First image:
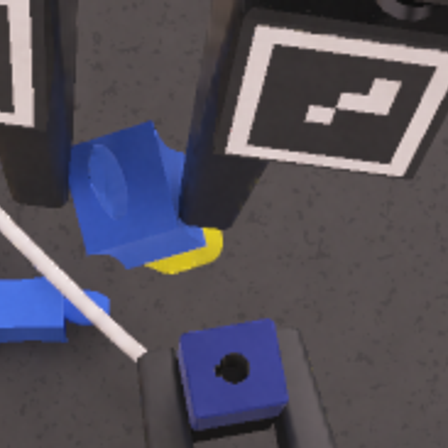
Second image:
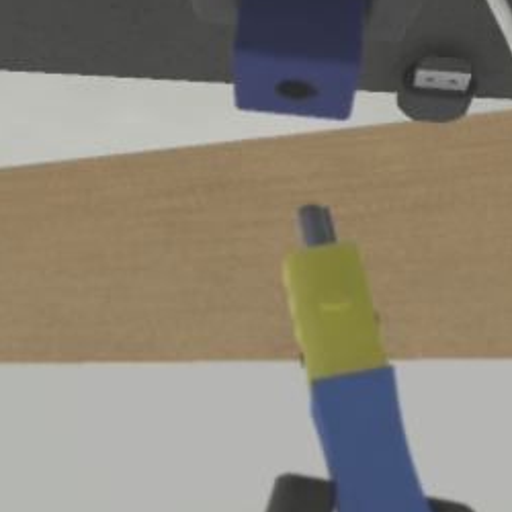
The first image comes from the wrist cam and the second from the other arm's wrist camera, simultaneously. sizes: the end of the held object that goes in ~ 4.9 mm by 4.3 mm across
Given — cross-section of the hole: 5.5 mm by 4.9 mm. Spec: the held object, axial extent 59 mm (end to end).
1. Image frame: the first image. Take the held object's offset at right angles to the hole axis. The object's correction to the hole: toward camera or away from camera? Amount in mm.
Toward camera, 16.5 mm.
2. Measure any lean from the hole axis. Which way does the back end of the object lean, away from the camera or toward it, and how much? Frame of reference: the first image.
Toward the camera, 16 degrees.
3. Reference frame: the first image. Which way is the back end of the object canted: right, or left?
It's canted left.
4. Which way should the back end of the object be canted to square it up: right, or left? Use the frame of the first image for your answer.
It should be canted right.
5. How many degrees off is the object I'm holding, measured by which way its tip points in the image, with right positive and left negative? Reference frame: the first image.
9°
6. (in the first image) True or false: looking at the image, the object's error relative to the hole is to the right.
False
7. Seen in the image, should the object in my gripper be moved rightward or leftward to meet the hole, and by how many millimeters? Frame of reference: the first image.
Rightward, 11.3 mm
